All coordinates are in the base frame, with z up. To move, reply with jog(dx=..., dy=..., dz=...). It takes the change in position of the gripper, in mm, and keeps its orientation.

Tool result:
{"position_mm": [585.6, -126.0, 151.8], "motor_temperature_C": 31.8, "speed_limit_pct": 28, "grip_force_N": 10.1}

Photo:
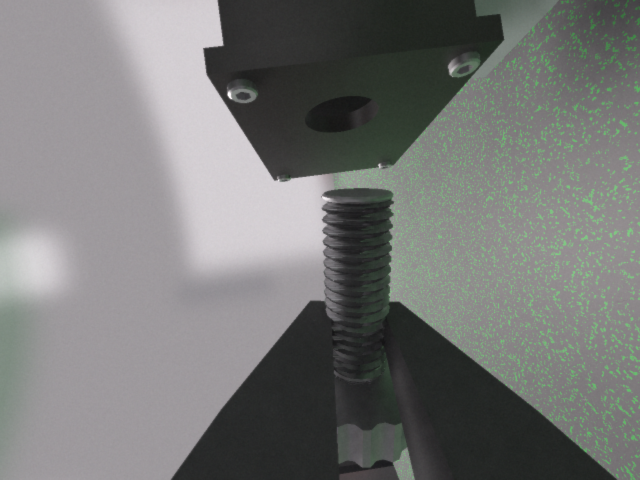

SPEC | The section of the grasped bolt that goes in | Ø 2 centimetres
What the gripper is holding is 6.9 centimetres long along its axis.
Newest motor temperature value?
31.8 C
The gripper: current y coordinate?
-126.0
